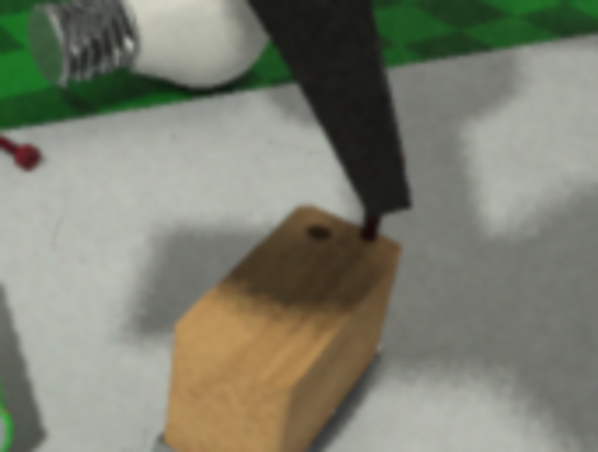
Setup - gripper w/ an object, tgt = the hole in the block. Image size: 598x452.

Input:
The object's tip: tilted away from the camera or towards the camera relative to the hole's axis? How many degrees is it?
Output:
Unclear from this view: probably between 41° towards and 12° away. A closer look or another angle would help.

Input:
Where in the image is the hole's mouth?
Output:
(318,231)

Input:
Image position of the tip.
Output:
(368,237)

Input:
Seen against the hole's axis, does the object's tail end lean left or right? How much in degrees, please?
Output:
Unclear from this view: probably between 11° left and 28° right. A closer look or another angle would help.

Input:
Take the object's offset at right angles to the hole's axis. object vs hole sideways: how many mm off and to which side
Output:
10.3 mm, right

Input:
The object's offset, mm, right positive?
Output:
10.3 mm

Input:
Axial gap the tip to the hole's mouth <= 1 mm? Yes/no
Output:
yes

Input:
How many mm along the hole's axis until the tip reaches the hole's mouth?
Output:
0.2 mm

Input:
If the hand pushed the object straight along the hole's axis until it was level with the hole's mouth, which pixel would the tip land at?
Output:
(368,238)

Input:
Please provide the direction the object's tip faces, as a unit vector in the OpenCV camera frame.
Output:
[-0.11, 0.83, 0.55]

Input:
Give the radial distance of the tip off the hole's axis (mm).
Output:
10.5 mm
